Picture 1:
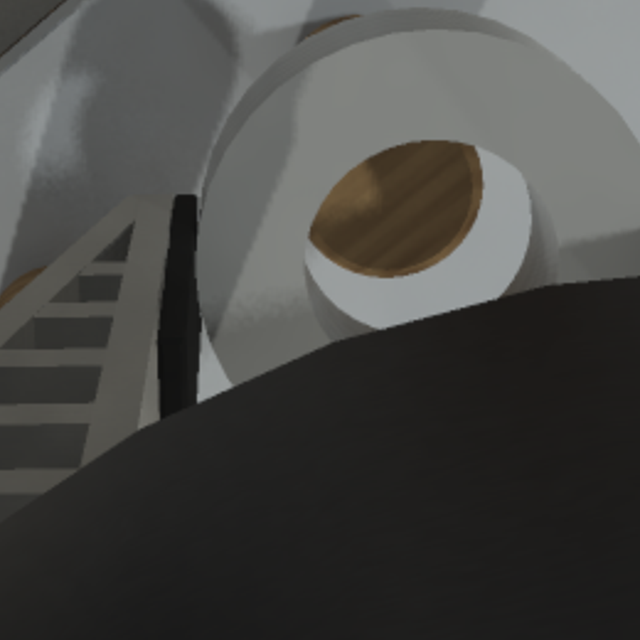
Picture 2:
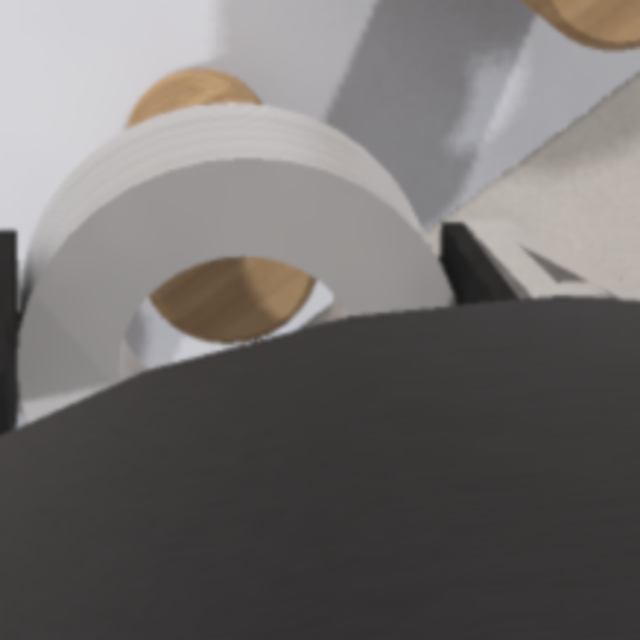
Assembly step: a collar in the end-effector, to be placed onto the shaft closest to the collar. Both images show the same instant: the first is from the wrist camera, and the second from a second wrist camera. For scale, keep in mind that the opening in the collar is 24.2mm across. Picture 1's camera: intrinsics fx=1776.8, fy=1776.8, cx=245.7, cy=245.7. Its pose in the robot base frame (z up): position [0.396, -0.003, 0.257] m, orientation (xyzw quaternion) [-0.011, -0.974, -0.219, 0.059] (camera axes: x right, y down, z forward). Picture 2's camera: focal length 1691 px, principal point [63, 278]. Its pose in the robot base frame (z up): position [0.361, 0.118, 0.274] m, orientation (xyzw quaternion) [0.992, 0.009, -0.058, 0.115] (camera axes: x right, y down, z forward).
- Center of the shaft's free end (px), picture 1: [388, 190]
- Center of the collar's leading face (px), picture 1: [414, 222]
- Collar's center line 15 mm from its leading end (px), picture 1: [429, 260]
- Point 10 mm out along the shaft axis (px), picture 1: [396, 216]
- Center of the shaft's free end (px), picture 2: [231, 266]
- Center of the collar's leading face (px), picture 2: [223, 296]
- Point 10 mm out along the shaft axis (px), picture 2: [240, 298]
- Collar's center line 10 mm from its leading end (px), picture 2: [232, 336]
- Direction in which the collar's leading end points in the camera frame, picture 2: [0.00, -0.41, 0.91]
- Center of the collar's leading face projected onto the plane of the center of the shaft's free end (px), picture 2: [215, 262]
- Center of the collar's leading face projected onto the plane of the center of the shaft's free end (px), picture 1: [406, 195]
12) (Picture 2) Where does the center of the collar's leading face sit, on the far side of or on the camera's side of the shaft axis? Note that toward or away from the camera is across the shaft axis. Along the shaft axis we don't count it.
Camera's side
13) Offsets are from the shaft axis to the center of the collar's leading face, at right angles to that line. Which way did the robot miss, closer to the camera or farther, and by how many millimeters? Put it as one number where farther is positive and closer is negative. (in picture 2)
-1.0 mm
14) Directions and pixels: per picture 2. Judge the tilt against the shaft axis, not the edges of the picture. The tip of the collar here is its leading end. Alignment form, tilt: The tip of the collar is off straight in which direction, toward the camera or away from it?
The tip is off straight by 3° toward the camera.
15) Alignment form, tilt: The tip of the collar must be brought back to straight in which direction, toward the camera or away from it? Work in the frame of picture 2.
The tip must be brought back 3° away from the camera.
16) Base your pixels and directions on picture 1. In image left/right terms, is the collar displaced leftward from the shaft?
No
